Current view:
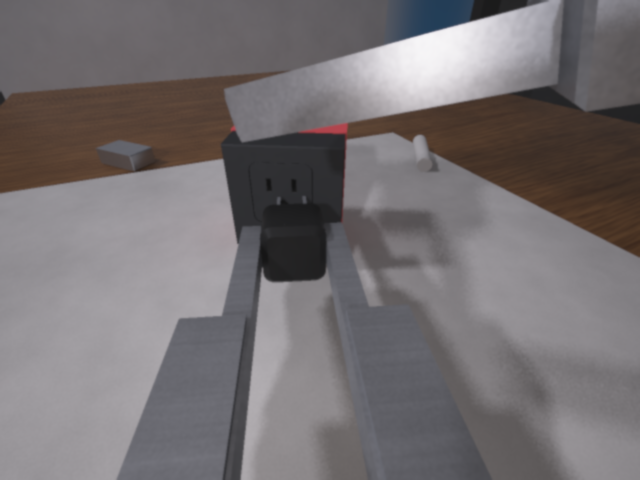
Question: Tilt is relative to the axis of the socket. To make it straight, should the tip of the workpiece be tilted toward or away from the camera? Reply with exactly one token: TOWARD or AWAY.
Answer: TOWARD
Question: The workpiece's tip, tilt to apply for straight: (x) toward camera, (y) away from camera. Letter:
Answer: x
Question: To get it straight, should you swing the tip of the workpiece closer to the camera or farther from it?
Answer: closer
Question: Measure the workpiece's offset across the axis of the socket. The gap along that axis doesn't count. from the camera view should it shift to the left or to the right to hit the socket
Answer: to the left
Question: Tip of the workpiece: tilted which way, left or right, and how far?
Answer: 7° to the left
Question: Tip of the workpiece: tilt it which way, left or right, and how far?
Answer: 7° to the right
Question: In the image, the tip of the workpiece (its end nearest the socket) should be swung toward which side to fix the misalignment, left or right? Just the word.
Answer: right
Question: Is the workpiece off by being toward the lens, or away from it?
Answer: Away from the lens, 5.7 mm.
